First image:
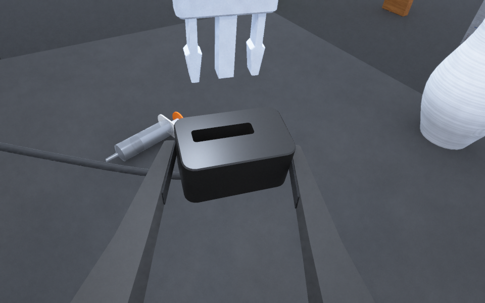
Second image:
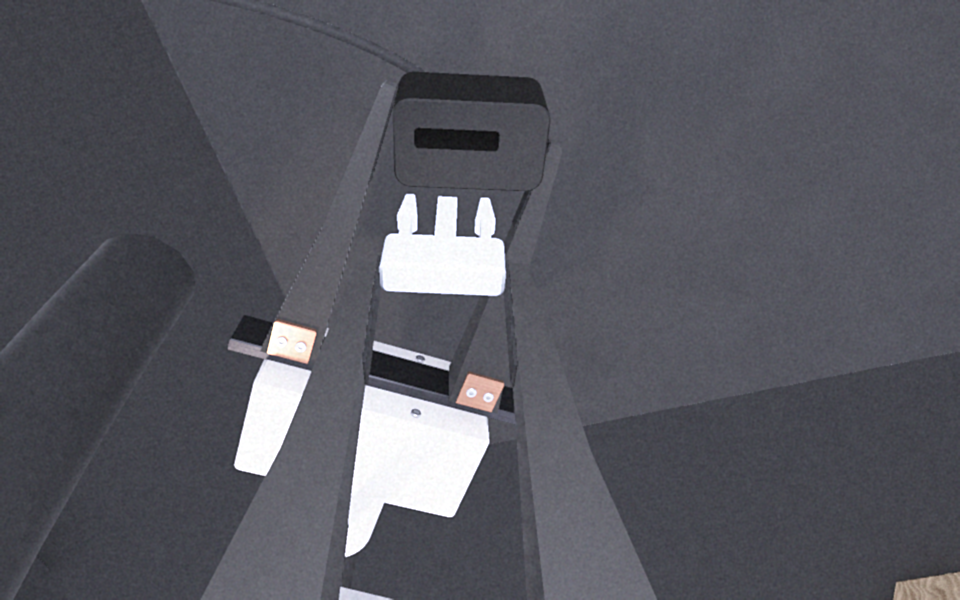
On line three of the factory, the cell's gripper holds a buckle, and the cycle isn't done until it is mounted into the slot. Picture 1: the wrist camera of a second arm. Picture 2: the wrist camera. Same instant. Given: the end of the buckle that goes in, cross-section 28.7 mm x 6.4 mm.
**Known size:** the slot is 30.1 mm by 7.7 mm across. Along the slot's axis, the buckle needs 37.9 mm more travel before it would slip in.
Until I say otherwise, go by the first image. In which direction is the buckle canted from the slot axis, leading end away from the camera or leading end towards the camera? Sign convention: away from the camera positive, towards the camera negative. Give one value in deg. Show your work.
If it were straight, the buckle would be seen about 53° from end-on
It's seen about 54° from end-on
Its back end leans 54 - 53 = 1° away from the camera, so its leading end points towards the camera
So: -1

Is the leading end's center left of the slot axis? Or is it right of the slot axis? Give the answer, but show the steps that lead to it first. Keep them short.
Leading end at (224, 73), slot at (223, 132)
Gap along the axis ≈ 37.9 mm
Pushed straight in, it lands at (220, 140)
Its miss has a component of 2.6 px left
Scale that way ≈ 2.1 px/mm
Offset = 2.6 / 2.1 = 1.2 mm
So: left

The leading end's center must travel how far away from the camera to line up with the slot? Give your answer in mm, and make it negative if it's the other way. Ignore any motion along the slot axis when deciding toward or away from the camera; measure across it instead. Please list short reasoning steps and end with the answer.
The first image: leading end at (224, 73), slot at (223, 132)
The second image: leading end at (447, 205), slot at (456, 139)
Let g be the gap along the axis, d the offset away from the first image's camera, and s the offset to the right in the first image
s ≈ -1.3 mm
In the first image it looks 22.1 mm out along the axis: 0.69 g + 0.73 d = 22.1
In the second image it looks 19.8 mm out along the axis: 0.41 g - 0.86 d + 0.29 s = 19.8
Solving: g = 37.8 mm, d = -5.4 mm
So: 5.4

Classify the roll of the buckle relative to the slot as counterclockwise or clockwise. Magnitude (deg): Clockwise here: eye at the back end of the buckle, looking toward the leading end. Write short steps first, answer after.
Across its leading end, its midline runs from (190, 77) to (256, 69)
Matched to the slot, that would run from (190, 77) to (256, 69)
So it's rolled about 0°
So: 0 deg
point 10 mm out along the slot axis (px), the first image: (224, 117)
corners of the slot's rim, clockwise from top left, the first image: (190, 130), (250, 122), (255, 133), (193, 142)
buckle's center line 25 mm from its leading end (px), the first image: (226, 9)
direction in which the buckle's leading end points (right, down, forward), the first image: [-0.07, 0.64, 0.76]
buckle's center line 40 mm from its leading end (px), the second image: (442, 281)
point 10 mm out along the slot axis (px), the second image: (456, 152)
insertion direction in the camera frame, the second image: [-0.03, -0.62, 0.78]
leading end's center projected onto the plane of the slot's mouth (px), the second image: (448, 151)
